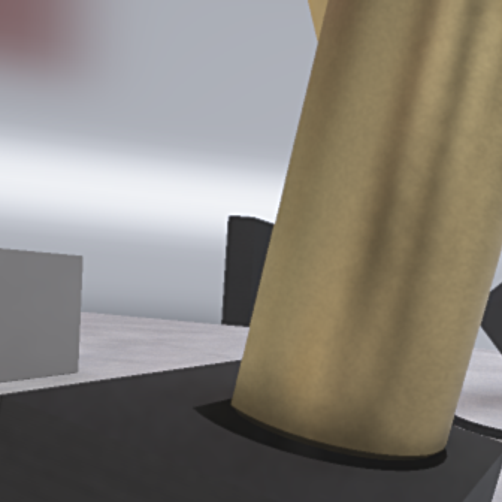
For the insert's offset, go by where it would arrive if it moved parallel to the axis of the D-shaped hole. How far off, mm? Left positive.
-2.0 mm

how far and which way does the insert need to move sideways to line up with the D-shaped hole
2.0 mm left
